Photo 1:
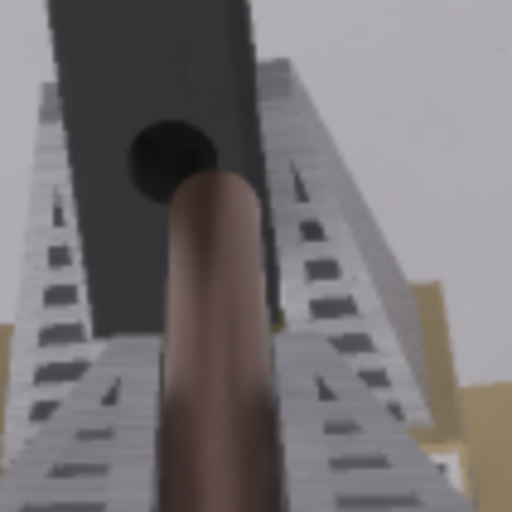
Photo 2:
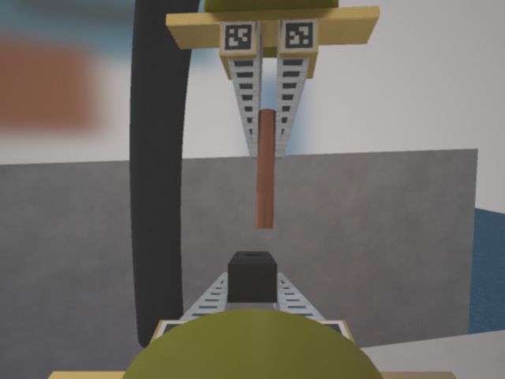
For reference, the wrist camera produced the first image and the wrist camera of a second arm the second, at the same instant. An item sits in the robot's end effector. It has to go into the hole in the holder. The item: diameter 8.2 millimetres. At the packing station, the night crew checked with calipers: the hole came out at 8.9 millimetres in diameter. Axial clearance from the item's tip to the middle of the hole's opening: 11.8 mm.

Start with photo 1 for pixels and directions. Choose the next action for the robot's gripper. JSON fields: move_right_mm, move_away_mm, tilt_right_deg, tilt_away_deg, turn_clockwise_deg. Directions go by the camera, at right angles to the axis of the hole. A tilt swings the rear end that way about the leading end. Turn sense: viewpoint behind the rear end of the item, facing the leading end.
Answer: {"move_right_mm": -4.4, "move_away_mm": 0.7, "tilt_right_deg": -2, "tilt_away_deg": 0, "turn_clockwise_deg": 0}
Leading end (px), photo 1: (215, 211)
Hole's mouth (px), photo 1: (172, 162)
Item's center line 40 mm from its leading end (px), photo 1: (219, 461)
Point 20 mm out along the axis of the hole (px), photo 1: (161, 256)
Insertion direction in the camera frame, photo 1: [0.01, -0.21, 0.98]
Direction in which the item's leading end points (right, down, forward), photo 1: [-0.03, -0.22, 0.98]
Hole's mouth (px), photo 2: (254, 255)
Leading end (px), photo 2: (264, 228)
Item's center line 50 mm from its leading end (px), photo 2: (267, 120)
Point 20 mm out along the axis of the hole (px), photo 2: (254, 210)
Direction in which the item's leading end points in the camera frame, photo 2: [-0.03, 0.99, -0.11]
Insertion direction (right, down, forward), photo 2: [0.00, 0.99, -0.12]
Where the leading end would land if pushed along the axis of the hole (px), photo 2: (264, 255)
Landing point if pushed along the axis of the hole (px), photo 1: (218, 159)
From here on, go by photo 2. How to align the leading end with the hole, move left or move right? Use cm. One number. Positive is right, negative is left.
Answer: -0.44
